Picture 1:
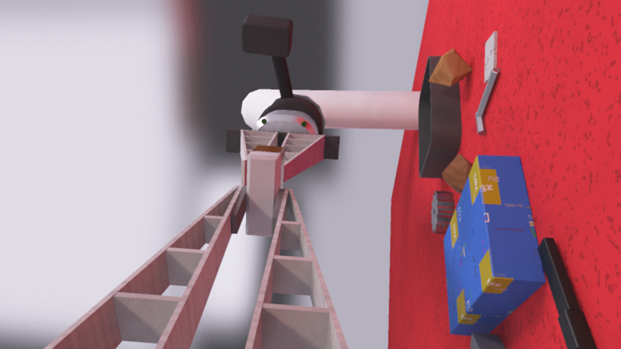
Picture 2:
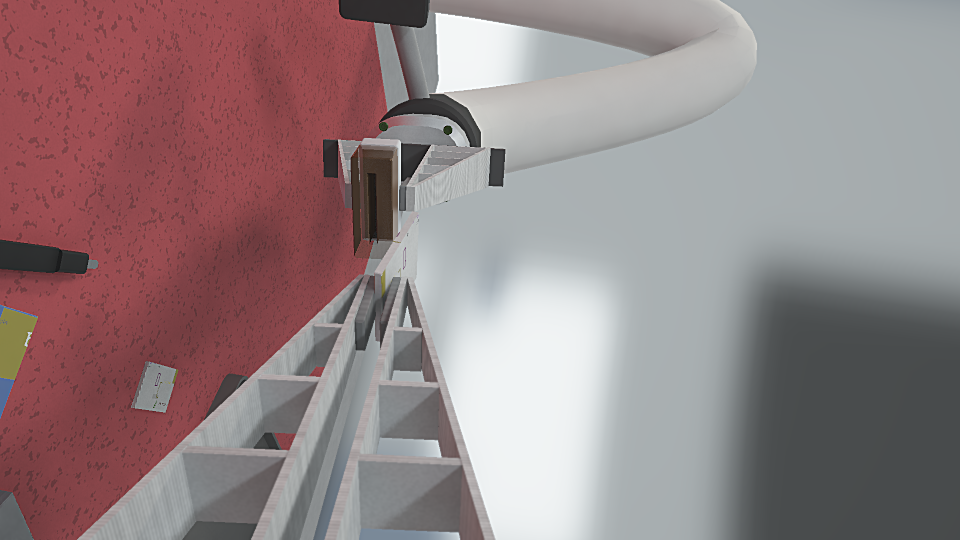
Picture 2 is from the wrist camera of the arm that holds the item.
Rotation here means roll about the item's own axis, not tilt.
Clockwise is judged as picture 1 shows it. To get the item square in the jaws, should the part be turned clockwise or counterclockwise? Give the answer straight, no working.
Clockwise
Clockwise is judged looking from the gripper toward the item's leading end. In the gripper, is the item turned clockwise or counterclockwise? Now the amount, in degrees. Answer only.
Clockwise, 2°
